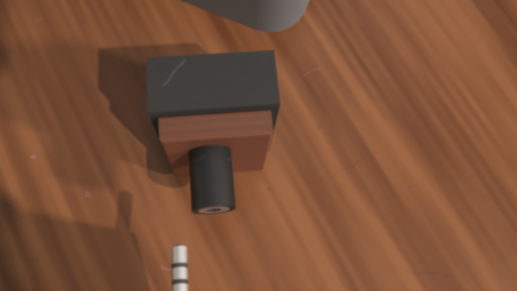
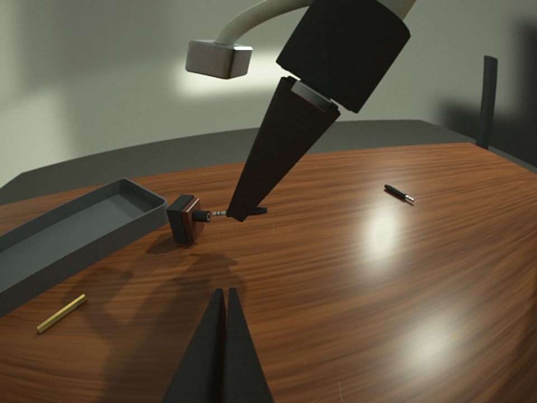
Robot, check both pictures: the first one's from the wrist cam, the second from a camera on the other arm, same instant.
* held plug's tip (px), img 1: (179, 245)
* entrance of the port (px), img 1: (213, 210)
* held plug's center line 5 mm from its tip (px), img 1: (179, 268)
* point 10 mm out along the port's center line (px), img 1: (216, 251)
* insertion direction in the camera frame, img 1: [-0.10, -0.95, 0.30]
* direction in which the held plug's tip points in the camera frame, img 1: [-0.09, -0.89, 0.44]
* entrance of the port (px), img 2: (208, 216)
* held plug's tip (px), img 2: (212, 214)
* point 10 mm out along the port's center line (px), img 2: (218, 217)
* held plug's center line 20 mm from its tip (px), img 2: (233, 212)
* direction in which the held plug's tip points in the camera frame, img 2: [-0.95, 0.09, 0.29]
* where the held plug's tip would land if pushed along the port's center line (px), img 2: (203, 213)
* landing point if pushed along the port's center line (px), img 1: (177, 206)

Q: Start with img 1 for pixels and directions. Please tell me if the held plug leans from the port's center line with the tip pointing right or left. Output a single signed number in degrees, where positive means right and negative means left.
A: 1

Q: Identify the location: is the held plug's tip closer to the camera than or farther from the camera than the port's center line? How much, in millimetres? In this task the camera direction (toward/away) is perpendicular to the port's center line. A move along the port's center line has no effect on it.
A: 7.5 mm closer

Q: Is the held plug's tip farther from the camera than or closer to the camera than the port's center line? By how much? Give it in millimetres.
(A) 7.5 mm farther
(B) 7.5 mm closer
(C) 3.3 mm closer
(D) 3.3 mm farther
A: B

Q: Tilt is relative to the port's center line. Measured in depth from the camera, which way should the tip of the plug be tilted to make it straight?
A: Toward the camera

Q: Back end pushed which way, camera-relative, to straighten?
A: Away from the camera.
